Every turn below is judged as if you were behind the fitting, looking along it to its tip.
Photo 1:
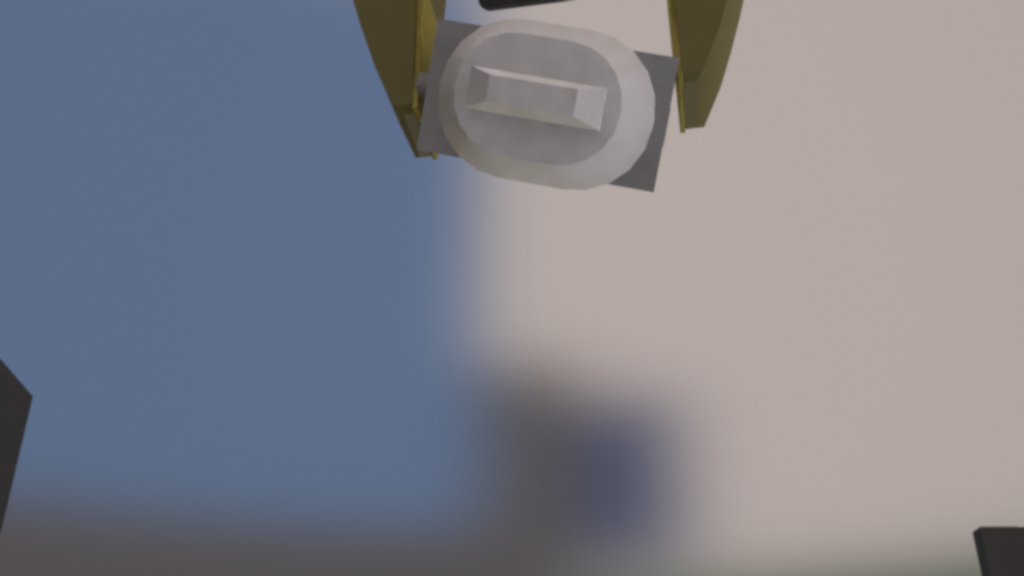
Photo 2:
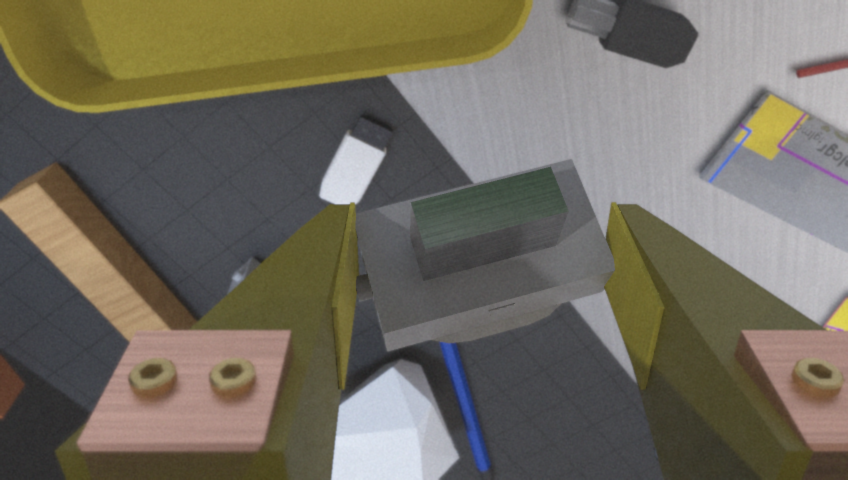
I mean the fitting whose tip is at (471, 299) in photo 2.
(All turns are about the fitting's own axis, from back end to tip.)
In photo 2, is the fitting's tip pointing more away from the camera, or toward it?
away
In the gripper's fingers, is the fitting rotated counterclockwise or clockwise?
counterclockwise
